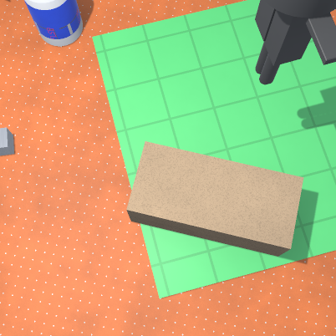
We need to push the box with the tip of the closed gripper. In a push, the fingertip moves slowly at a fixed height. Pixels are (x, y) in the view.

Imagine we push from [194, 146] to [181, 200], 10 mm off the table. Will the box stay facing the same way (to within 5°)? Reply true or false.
false

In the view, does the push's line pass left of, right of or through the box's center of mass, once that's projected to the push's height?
Left of it
